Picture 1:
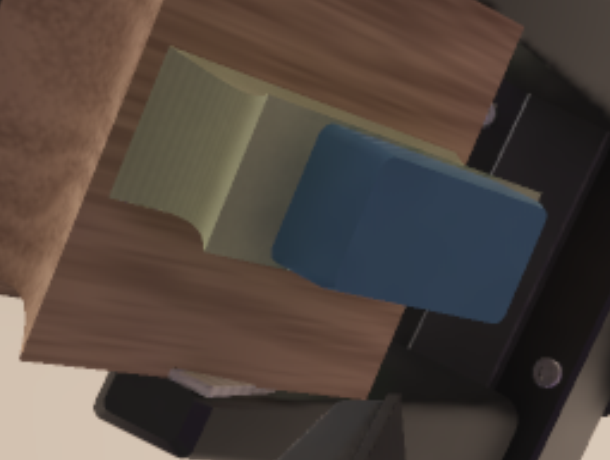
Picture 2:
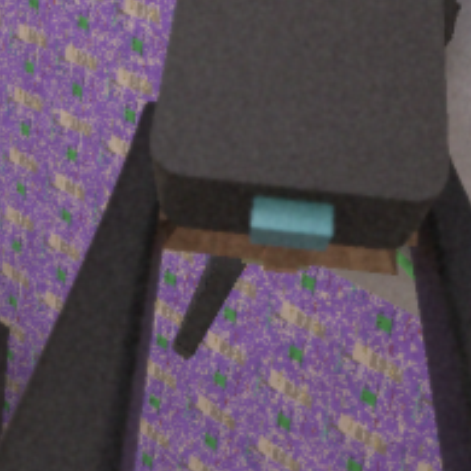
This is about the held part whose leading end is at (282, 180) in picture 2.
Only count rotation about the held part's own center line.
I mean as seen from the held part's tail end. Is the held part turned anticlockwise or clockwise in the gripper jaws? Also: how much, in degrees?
4 degrees clockwise

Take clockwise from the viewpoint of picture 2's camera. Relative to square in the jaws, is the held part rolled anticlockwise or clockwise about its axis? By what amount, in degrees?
4 degrees clockwise

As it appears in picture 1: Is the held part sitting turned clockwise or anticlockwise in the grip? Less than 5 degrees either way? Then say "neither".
neither

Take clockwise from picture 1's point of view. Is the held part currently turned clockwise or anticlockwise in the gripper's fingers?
anticlockwise

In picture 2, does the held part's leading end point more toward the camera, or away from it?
away
